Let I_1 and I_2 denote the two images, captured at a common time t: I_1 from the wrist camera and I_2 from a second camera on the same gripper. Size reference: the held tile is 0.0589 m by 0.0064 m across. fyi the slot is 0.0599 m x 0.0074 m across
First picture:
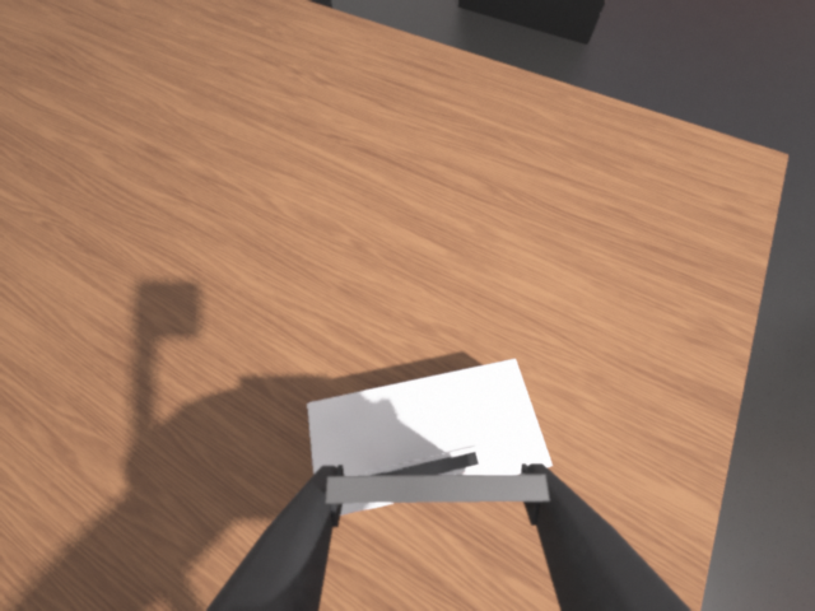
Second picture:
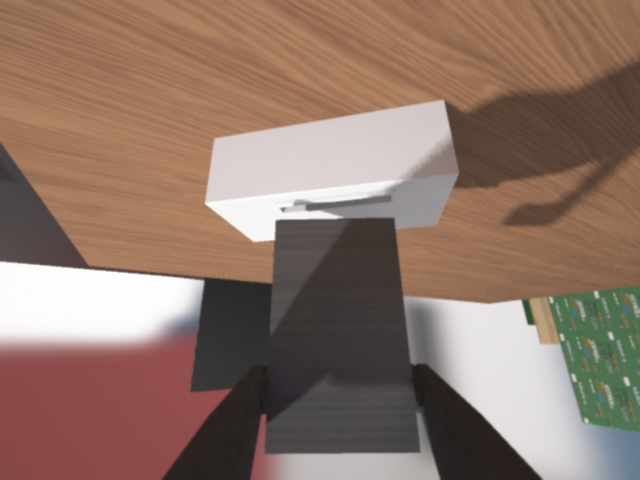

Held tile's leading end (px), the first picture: (426, 481)
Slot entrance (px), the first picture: (424, 469)
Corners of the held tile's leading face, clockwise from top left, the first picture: (368, 475), (483, 474), (484, 488), (368, 489)
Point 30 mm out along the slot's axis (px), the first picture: (426, 469)
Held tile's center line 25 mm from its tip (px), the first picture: (427, 482)
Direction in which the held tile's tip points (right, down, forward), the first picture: [0.02, 0.42, 0.91]
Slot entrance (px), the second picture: (333, 204)
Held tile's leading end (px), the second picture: (334, 220)
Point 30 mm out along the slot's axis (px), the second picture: (335, 258)
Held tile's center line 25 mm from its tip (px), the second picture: (336, 268)
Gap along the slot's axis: 11.9 mm
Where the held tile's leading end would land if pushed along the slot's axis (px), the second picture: (333, 199)
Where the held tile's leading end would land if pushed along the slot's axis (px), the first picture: (425, 481)
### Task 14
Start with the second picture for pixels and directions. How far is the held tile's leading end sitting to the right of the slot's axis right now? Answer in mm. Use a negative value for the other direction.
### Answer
0.1
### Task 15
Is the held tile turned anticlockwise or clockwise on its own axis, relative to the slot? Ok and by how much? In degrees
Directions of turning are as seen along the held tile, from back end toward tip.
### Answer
Clockwise, 11°
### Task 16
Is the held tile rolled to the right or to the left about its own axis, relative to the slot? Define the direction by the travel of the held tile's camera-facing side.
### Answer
Right
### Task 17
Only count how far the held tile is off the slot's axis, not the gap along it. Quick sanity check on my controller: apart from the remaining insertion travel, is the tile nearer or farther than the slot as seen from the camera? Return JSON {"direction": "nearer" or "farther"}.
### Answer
{"direction": "nearer"}
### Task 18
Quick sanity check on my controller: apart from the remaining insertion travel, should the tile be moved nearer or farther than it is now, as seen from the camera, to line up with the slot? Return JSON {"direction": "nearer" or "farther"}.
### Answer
{"direction": "farther"}
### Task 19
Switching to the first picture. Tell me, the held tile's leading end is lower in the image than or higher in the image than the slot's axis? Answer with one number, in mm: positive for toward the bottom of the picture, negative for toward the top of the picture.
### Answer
5.6
